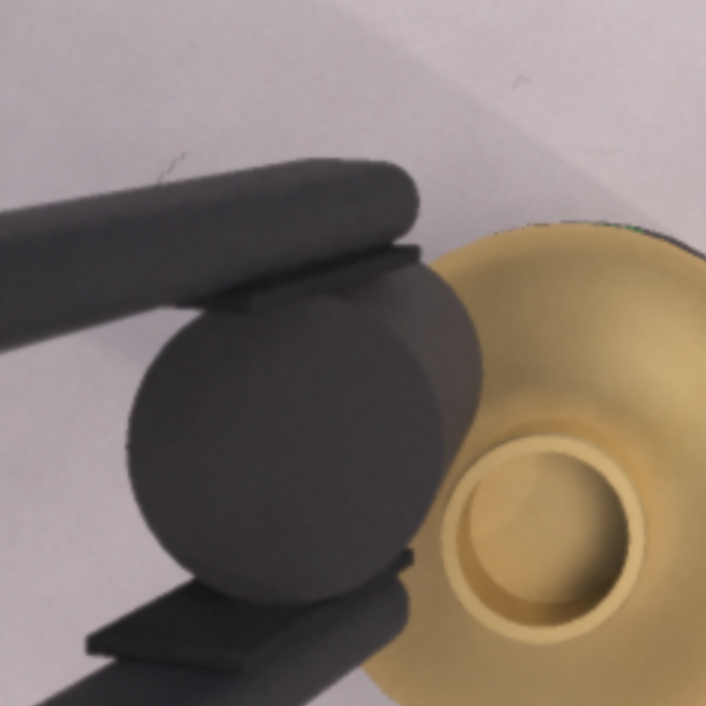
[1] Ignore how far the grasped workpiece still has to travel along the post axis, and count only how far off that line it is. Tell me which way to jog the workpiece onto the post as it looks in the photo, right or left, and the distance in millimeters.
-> Right, 15.5 millimeters
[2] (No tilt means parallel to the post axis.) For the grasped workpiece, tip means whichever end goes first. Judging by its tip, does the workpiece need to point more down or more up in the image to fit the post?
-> down
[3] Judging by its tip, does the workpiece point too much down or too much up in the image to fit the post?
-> up
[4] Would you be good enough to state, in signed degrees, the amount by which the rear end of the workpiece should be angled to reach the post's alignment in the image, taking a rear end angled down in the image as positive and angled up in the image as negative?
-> -7°
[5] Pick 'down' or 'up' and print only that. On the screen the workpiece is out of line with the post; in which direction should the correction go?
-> down
